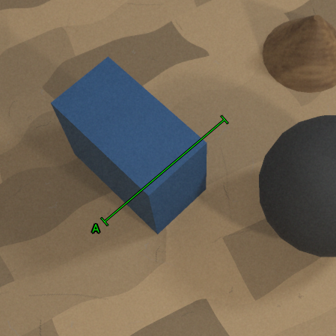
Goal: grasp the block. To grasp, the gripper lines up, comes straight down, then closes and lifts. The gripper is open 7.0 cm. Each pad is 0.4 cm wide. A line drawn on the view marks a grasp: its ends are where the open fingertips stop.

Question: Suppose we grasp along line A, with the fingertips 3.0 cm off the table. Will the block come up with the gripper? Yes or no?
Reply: Yes
